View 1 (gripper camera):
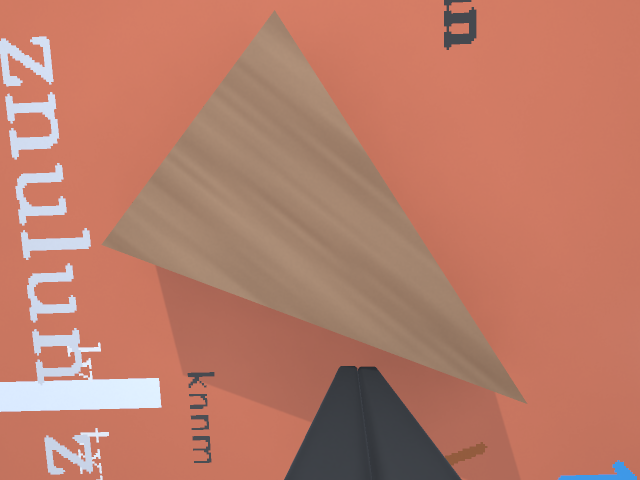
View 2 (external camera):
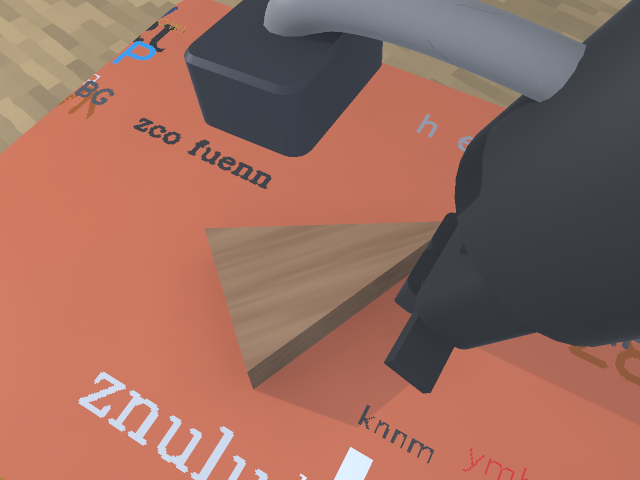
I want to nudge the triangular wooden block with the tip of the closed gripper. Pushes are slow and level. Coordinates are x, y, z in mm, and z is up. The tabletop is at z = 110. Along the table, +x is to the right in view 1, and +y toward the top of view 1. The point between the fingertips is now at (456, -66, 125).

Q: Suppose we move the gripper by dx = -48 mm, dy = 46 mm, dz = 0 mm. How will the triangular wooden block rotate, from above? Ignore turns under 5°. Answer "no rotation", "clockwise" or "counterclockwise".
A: clockwise

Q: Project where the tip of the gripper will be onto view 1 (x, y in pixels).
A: (184, 214)
